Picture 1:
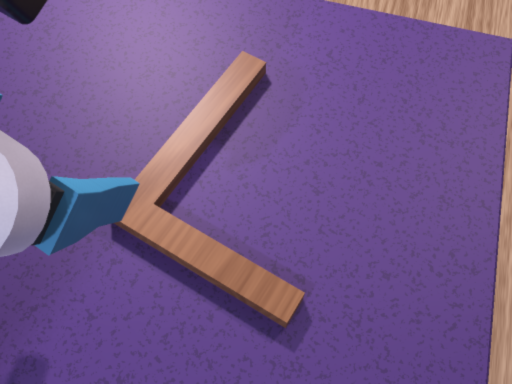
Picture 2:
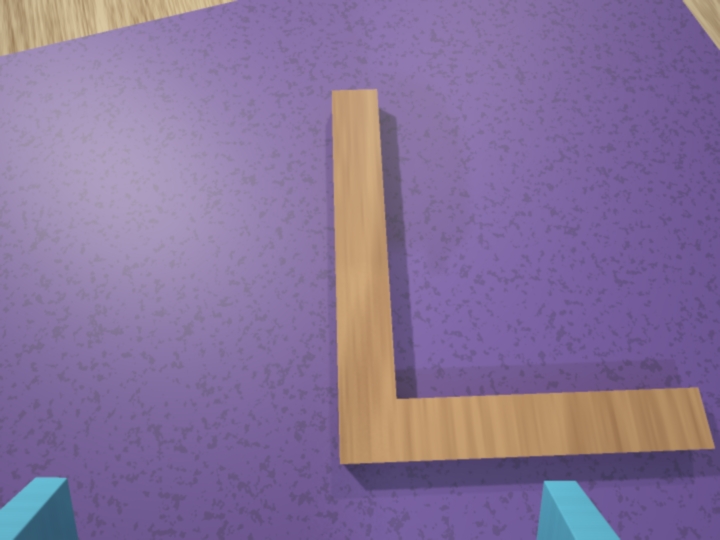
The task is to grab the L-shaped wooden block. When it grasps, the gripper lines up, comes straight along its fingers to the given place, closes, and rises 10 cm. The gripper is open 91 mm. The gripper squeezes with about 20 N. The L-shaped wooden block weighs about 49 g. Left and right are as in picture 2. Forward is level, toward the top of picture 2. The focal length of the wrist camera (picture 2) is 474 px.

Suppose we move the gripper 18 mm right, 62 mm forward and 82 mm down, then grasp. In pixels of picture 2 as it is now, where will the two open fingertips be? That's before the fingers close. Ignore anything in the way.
(265, 320) and (490, 321)

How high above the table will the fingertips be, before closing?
13 mm

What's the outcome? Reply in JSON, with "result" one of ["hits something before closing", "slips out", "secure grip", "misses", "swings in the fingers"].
{"result": "secure grip"}
